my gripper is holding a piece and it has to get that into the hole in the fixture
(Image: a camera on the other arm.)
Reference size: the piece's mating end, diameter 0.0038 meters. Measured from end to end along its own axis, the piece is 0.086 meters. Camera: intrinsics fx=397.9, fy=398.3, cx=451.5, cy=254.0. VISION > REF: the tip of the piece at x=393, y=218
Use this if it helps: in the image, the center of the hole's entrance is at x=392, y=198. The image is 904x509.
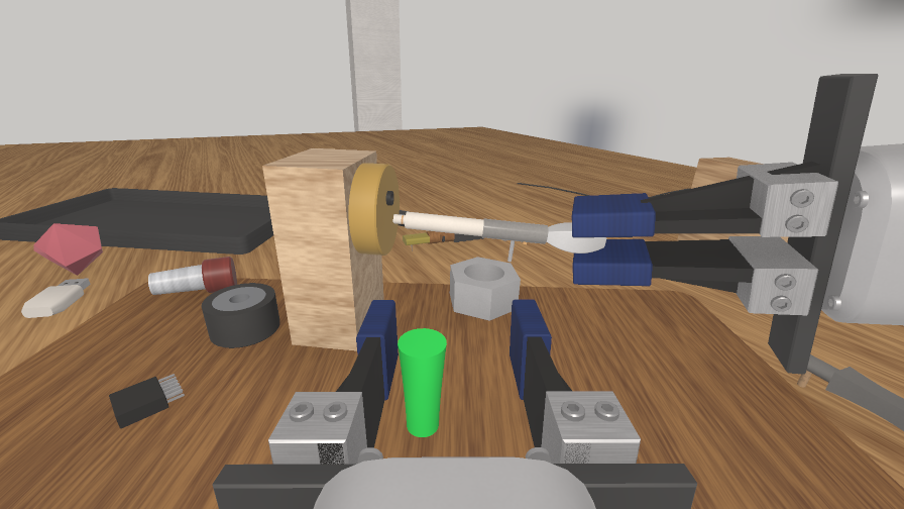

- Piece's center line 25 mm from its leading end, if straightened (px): x=454, y=222

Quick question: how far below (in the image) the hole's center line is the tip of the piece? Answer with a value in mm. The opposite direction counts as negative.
9

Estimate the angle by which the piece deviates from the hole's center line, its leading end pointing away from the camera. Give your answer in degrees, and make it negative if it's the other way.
-5
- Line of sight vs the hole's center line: 76°
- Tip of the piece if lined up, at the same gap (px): x=409, y=199
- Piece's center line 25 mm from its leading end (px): x=454, y=225

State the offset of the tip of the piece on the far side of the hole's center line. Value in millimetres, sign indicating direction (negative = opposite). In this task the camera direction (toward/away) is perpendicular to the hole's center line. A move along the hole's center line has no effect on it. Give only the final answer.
-27
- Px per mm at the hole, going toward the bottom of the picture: 2.1
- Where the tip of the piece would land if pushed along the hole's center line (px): x=374, y=217
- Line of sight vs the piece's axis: 81°
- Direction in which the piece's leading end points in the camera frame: [-0.99, -0.11, 0.01]
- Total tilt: 5°
